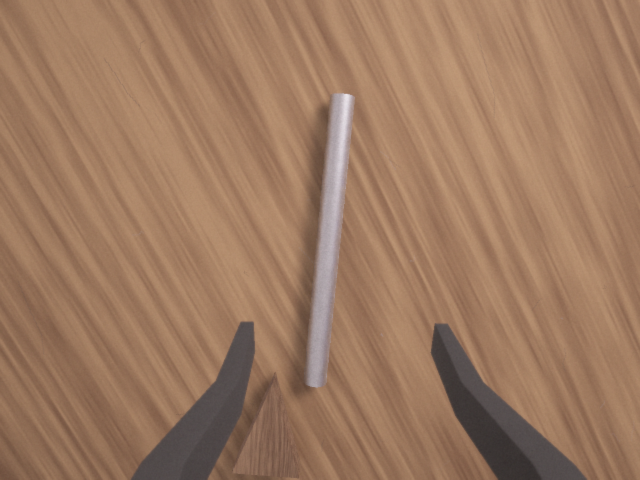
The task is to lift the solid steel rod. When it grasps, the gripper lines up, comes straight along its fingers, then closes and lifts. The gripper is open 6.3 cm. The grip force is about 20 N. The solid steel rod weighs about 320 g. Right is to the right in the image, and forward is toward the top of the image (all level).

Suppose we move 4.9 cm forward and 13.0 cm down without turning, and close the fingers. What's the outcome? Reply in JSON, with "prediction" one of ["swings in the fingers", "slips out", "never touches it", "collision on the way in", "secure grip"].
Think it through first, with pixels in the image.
Open fingertips: (281, 191) and (380, 192)
Their height above the table: 2.1 cm
Way in: clear.
Between the pads: nothing. They close 0.4 cm short of it.
Answer: {"prediction": "never touches it"}

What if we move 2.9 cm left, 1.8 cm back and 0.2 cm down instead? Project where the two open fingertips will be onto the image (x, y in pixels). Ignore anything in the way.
(177, 383) and (350, 384)

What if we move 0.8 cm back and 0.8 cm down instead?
(258, 349) and (426, 350)

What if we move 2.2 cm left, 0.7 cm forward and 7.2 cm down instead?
(231, 274) and (353, 275)

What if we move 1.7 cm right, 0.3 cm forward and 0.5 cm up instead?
(302, 332) and (487, 333)
